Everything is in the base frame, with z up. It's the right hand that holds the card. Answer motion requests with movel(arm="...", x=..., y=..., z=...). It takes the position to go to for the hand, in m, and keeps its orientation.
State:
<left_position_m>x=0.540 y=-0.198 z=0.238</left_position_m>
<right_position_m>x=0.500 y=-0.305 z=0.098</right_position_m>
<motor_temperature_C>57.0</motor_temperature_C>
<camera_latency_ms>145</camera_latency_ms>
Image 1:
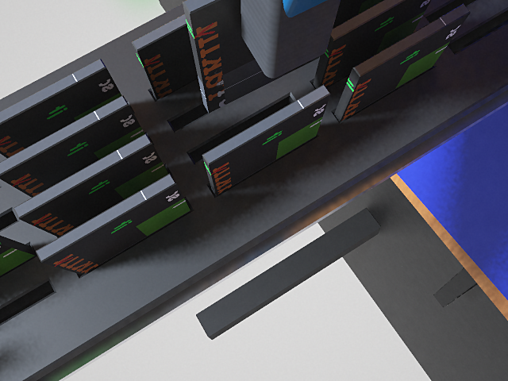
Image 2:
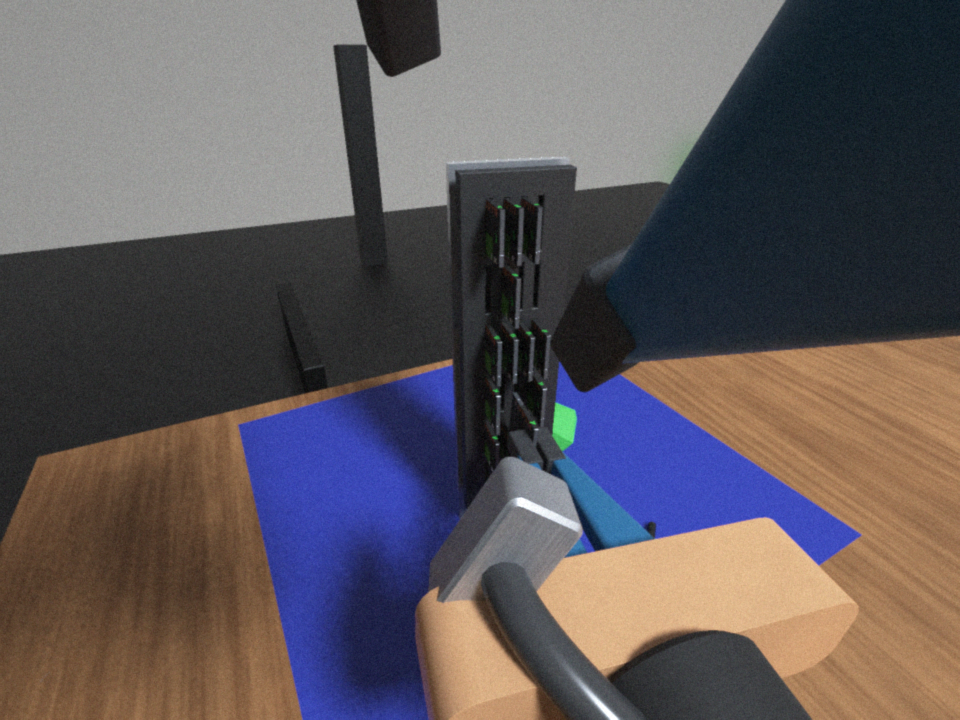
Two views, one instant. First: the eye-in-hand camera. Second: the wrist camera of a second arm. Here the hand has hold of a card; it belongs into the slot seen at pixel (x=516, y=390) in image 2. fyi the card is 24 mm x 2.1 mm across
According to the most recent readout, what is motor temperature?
57.0 C

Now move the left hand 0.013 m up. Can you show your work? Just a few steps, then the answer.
Now at x=0.540 y=-0.198 z=0.238
Move by x=0.000 y=0.000 z=0.013
x: 0.540 + 0.000 = 0.540
y: -0.198 + 0.000 = -0.198
z: 0.238 + 0.013 = 0.251
=> movel(arm="left", x=0.540, y=-0.198, z=0.251)
